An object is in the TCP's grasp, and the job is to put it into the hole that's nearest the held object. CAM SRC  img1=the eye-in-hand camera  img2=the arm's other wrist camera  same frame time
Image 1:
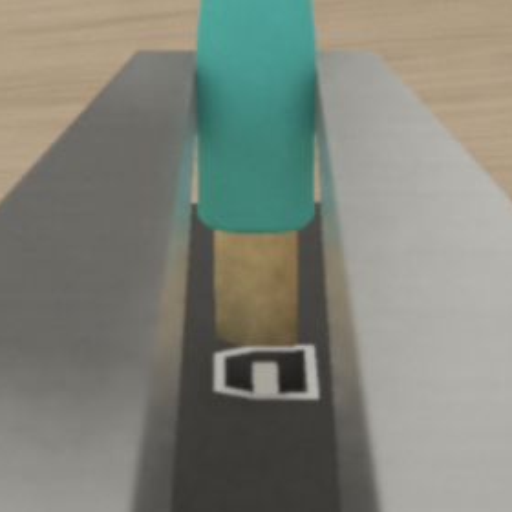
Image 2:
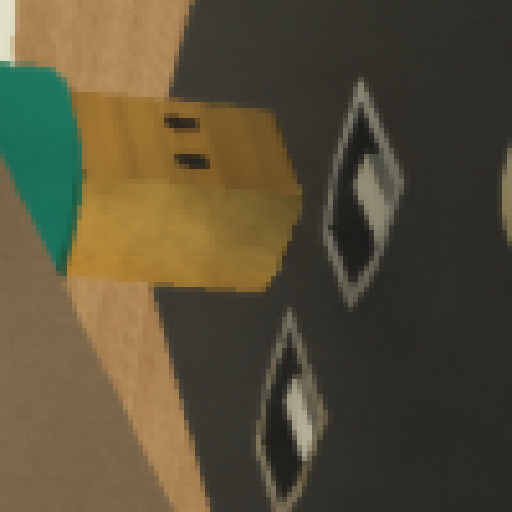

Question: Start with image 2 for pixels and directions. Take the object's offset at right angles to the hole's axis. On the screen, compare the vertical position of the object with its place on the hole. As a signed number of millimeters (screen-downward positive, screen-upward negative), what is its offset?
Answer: +0.8 mm
